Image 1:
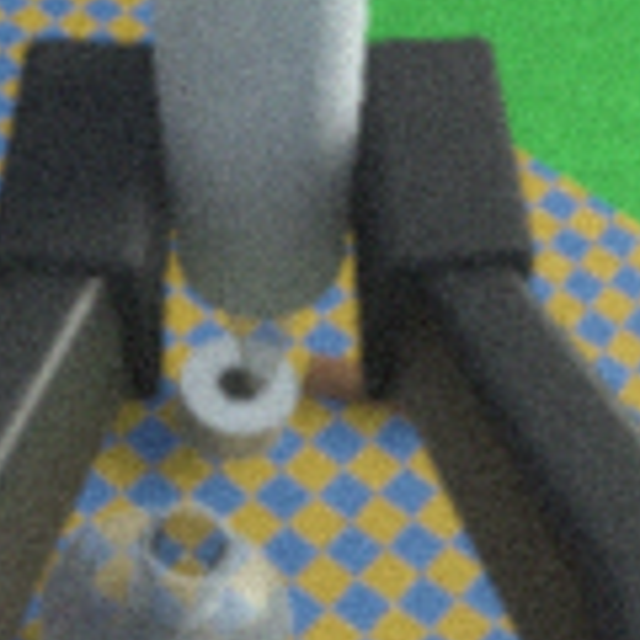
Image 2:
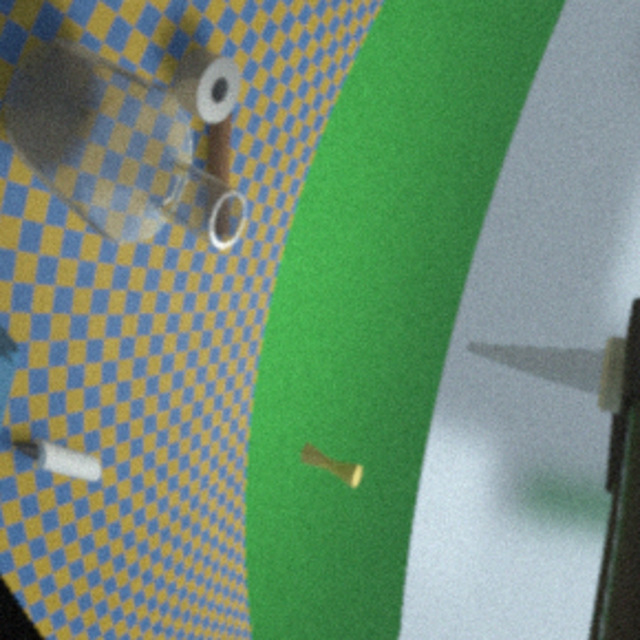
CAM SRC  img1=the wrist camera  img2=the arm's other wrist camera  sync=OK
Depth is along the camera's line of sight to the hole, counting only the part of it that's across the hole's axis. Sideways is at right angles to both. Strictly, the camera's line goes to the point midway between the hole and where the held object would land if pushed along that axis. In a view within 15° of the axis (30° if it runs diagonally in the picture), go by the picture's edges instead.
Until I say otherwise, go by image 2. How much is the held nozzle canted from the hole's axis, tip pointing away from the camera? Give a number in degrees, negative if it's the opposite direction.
7.0

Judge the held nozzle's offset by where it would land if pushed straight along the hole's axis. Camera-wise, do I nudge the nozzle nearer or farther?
farther

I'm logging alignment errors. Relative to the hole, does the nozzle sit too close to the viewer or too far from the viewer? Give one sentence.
It sits too close to the viewer.

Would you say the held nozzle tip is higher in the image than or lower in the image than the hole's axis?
Lower

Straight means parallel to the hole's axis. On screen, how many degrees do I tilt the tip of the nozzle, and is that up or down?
5.3°, up

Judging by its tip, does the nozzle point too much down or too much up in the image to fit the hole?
down
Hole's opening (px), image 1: [189, 543]
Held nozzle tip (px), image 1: [261, 387]
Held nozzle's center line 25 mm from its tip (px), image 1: [260, 261]
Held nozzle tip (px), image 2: [468, 346]
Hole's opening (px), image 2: [228, 219]
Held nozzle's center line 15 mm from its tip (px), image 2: [544, 362]
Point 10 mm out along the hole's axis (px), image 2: [259, 235]
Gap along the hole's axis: 6.37 cm
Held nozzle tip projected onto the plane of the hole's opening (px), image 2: [216, 234]
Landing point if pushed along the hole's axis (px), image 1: [194, 573]
